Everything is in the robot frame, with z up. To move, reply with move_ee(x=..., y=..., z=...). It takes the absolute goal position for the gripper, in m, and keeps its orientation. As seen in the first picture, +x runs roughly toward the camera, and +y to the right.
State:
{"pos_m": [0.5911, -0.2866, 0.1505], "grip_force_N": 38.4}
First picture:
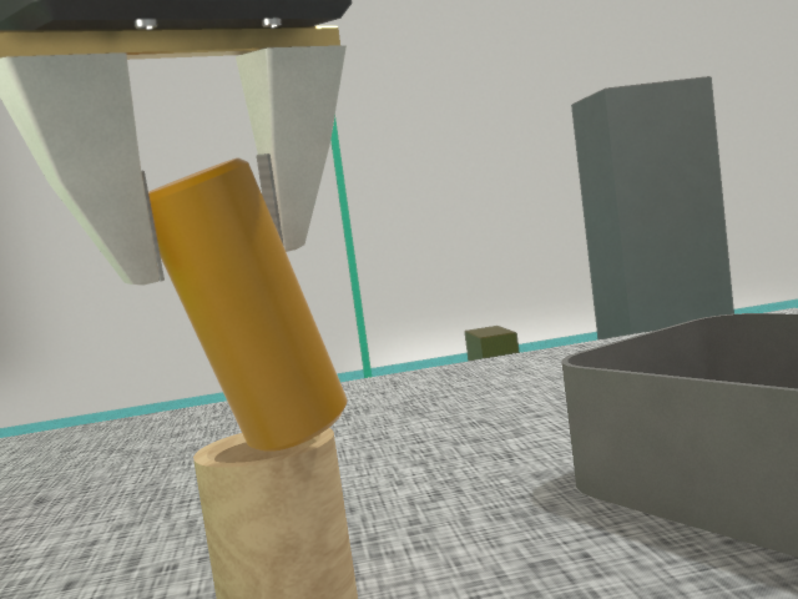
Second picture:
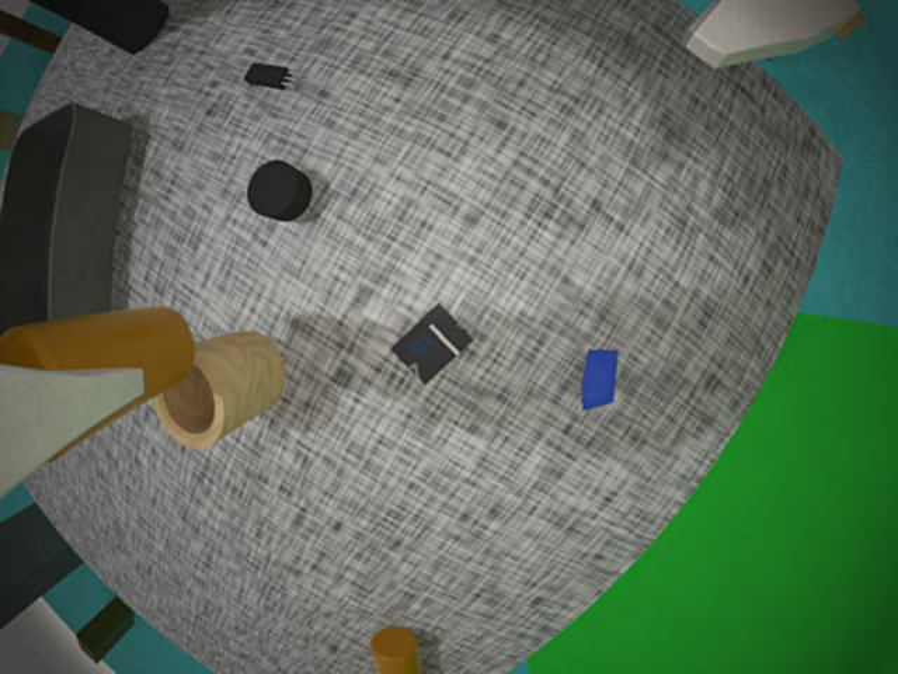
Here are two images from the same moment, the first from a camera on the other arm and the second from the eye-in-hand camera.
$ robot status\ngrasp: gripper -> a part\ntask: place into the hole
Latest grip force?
38.4 N
